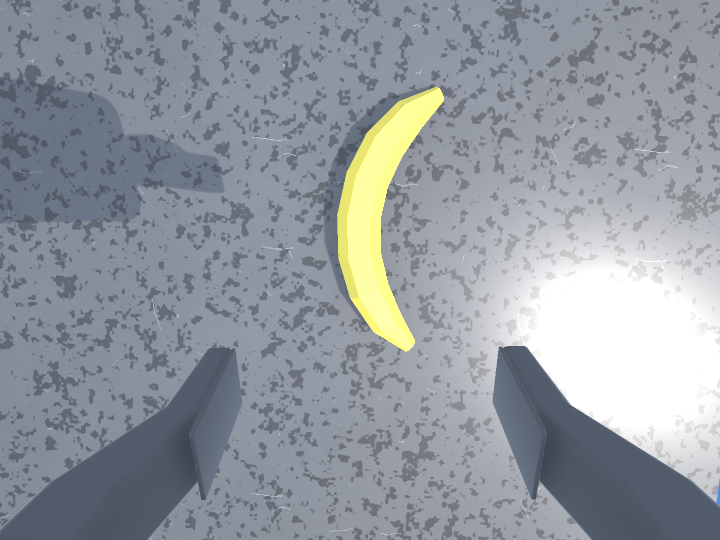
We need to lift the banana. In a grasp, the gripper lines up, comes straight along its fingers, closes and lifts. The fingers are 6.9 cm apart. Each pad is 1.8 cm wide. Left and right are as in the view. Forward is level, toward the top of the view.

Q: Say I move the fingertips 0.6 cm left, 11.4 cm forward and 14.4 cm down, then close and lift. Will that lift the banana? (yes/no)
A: no

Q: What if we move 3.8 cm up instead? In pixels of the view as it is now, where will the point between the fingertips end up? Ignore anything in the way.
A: (367, 445)

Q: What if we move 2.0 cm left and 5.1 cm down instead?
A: (312, 328)

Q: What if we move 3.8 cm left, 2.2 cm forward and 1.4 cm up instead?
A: (203, 307)

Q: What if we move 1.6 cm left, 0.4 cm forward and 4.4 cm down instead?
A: (321, 322)
